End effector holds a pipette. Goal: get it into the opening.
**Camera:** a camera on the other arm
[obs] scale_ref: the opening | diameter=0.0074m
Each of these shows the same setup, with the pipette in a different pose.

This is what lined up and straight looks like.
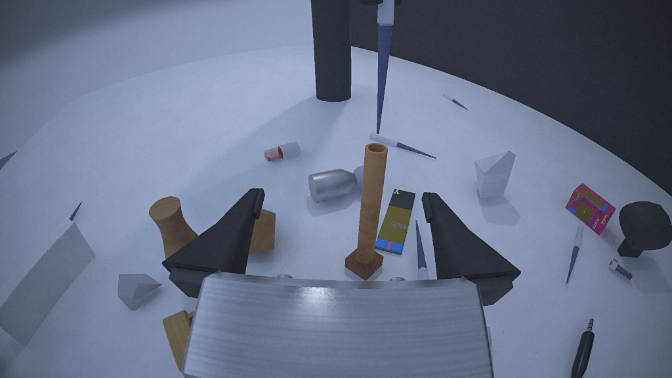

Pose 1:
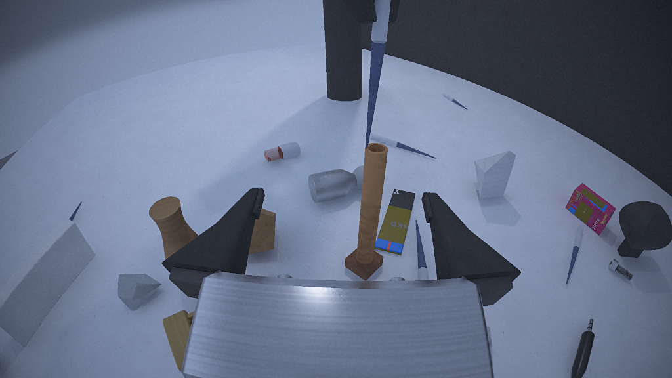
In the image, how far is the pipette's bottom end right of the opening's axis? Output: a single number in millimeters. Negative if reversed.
-4.3
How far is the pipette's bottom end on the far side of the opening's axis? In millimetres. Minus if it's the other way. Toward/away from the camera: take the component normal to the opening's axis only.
-1.1
